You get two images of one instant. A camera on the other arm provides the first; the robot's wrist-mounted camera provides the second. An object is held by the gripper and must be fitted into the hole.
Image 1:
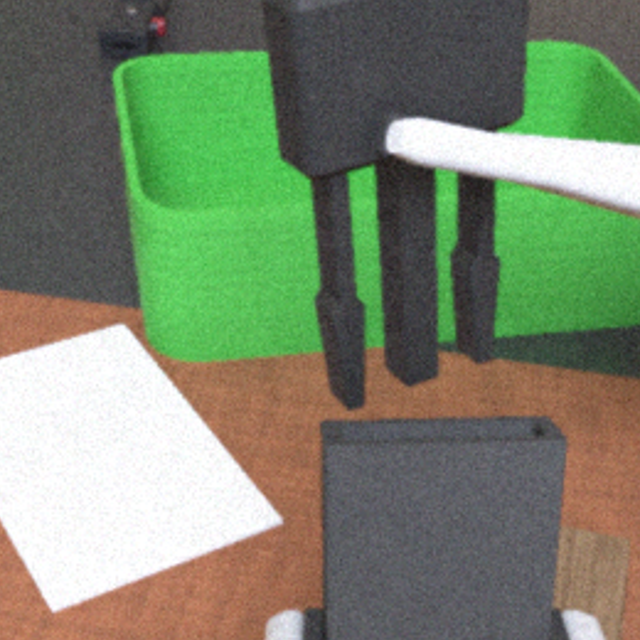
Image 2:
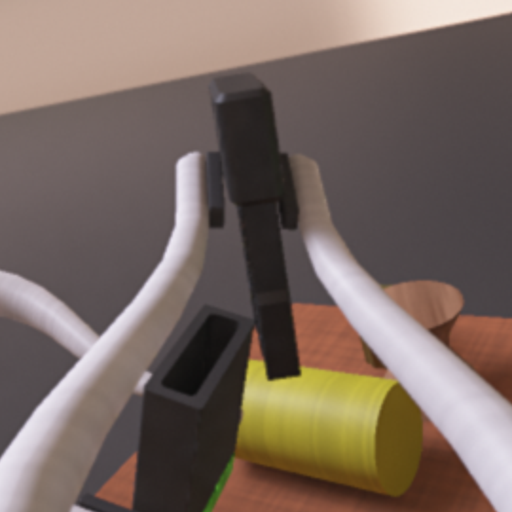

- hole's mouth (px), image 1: [440, 430]
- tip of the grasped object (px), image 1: [412, 375]
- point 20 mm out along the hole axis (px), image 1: [447, 252]
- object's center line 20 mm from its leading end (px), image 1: [406, 222]
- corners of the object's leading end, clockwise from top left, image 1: [329, 391], [469, 341], [493, 359], [349, 411]
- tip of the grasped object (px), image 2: [276, 350]
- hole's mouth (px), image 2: [203, 351]
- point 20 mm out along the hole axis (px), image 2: [215, 250]
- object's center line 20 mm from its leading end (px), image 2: [259, 237]
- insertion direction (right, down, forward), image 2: [-0.10, 0.93, 0.36]
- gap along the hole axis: 3.5 mm
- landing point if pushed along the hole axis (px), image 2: [274, 367]
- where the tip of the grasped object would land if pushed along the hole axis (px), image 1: [411, 402]
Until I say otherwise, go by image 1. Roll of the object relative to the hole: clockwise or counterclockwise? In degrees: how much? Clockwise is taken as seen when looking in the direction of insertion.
23° counterclockwise
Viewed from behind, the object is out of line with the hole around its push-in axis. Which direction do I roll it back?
Clockwise
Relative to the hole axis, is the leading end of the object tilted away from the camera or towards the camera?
away
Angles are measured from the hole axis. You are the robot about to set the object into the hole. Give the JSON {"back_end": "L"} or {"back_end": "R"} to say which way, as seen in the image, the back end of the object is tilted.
{"back_end": "L"}
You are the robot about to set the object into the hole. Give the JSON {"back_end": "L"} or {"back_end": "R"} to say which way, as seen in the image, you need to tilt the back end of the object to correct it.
{"back_end": "R"}
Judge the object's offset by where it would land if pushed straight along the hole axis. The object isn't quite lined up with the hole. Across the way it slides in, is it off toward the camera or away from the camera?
away
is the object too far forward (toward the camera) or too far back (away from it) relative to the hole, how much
too far back, 11.8 mm
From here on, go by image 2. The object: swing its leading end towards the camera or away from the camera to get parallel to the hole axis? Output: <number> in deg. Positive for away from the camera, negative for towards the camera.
10
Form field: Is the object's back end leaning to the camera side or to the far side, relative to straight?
The back end leans 10° to the far side.
